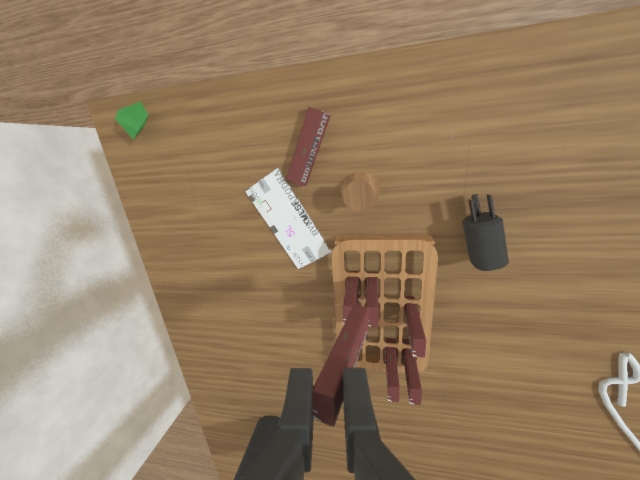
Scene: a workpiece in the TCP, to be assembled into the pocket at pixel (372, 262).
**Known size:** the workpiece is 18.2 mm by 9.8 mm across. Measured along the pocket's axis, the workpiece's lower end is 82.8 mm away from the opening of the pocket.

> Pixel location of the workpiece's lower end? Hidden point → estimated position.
(360, 317)

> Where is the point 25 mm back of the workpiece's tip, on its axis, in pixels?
(348, 346)

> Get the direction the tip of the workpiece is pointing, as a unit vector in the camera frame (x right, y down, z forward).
[0.39, -0.36, 0.85]

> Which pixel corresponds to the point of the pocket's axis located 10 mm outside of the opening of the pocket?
(372, 267)

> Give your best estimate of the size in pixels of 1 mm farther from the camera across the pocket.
1.0

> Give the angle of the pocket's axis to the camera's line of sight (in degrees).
25

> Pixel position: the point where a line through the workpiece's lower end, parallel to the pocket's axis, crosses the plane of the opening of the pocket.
(365, 261)

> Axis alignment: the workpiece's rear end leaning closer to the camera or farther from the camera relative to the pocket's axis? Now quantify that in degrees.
1 degree farther

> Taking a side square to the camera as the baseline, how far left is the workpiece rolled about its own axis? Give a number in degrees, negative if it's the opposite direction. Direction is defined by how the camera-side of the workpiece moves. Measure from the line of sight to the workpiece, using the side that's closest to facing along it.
17

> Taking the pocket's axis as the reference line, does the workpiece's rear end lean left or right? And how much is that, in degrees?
12 degrees left

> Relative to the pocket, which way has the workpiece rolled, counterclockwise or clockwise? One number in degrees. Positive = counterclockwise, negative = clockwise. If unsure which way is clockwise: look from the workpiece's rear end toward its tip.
-2
